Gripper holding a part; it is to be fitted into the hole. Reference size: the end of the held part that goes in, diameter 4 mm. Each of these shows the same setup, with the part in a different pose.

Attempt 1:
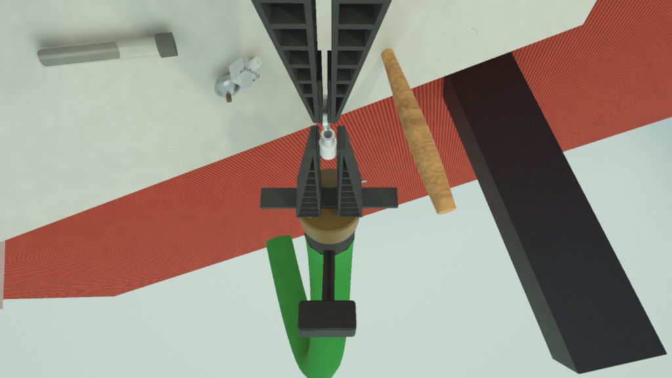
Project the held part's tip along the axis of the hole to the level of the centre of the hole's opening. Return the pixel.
(326, 133)

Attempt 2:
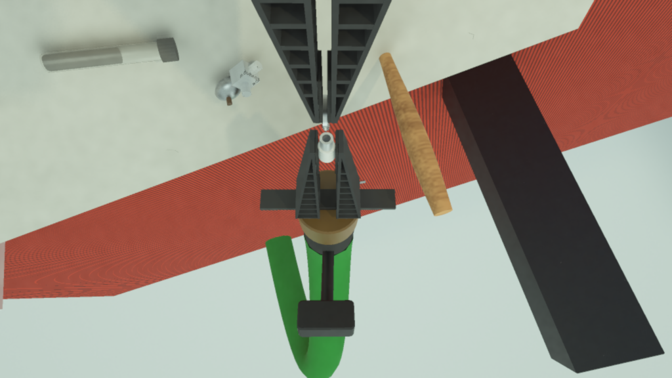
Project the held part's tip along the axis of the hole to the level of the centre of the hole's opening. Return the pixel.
(326, 137)

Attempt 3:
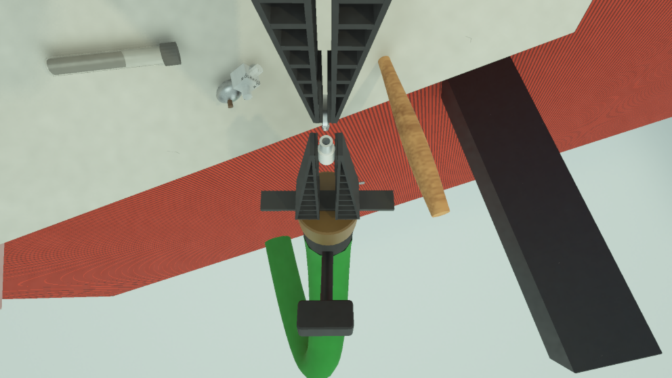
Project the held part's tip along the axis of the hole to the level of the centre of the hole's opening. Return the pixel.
(326, 141)

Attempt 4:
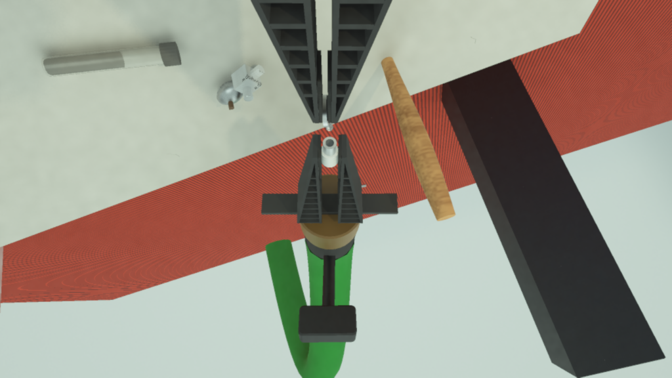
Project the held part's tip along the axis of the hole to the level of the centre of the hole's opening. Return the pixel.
(329, 137)

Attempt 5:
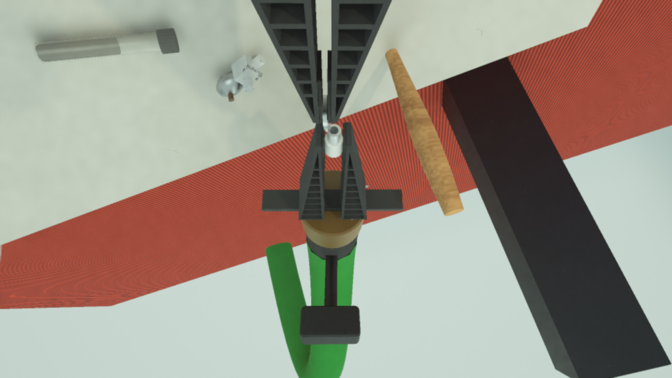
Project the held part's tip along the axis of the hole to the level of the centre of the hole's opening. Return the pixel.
(327, 128)

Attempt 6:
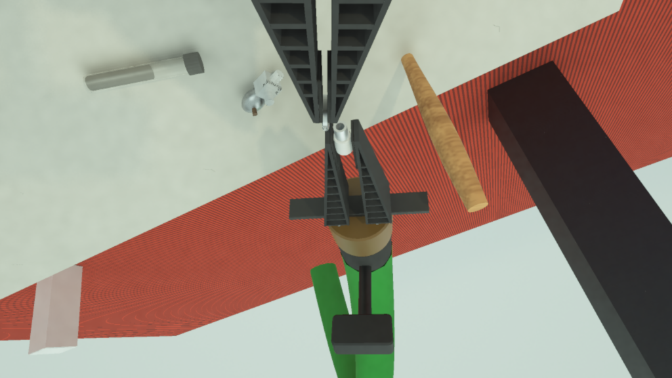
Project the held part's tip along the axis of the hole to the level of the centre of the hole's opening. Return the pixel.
(327, 134)

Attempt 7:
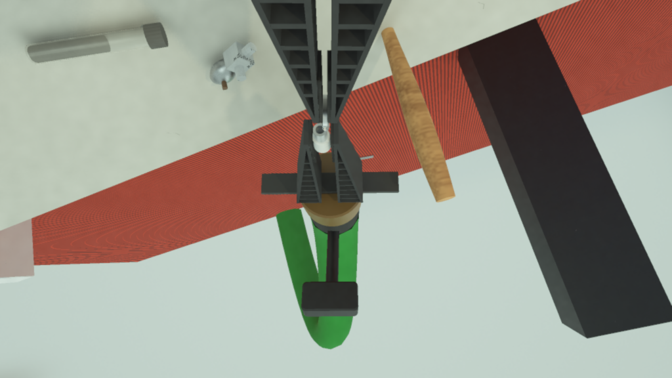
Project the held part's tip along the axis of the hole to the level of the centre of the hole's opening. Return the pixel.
(326, 129)
